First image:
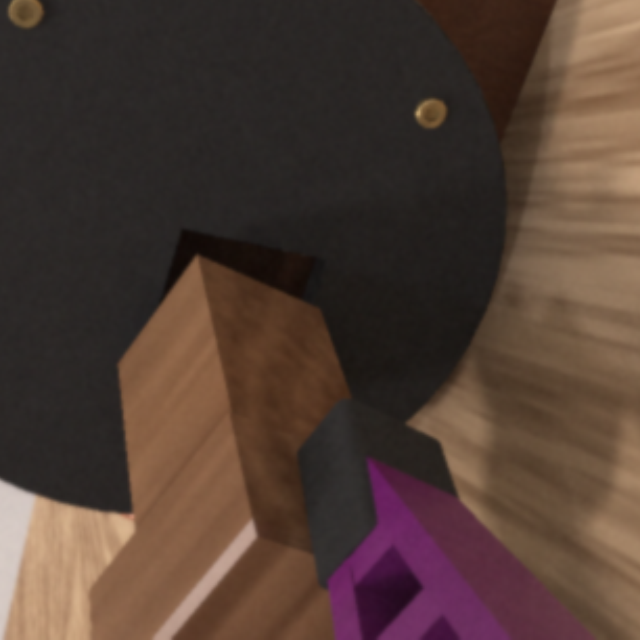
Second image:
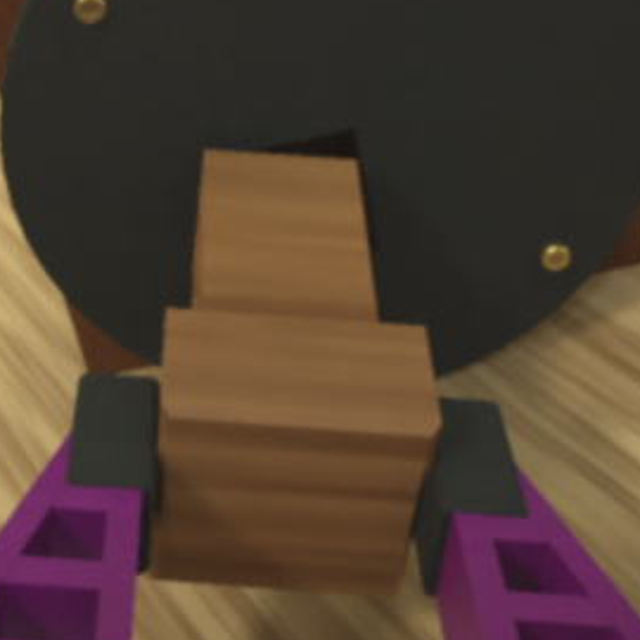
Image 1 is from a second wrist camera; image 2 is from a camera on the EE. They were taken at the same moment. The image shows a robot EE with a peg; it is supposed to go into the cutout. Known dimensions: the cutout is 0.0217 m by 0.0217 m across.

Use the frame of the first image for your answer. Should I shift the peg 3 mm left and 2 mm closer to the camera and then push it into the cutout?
No. That move goes the wrong way. Tilt the peg's rear end 3 deg left and 8 deg closer to the camera, pivoting on its leading end. Roll it 16 deg counterclockwise, as seen from its rear end. Shift the peg 3 mm right and 2 mm closer to the camera. Then push it straight in.
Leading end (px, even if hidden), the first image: [219, 333]
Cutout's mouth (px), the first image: [235, 309]
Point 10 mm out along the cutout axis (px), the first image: [241, 347]
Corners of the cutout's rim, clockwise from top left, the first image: [183, 230], [326, 260], [283, 383], [145, 357]
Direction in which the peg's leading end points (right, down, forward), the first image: [-0.19, -0.49, 0.85]
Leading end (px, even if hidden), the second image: [272, 211]
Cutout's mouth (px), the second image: [294, 208]
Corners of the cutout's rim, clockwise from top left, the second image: [207, 162], [354, 130], [378, 253], [237, 283]
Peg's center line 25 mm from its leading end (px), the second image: [278, 334]
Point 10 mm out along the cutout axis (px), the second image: [303, 246]
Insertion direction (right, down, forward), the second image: [-0.02, -0.44, 0.90]
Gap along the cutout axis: 2 mm
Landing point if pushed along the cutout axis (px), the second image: [270, 203]
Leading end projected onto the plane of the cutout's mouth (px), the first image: [218, 325]
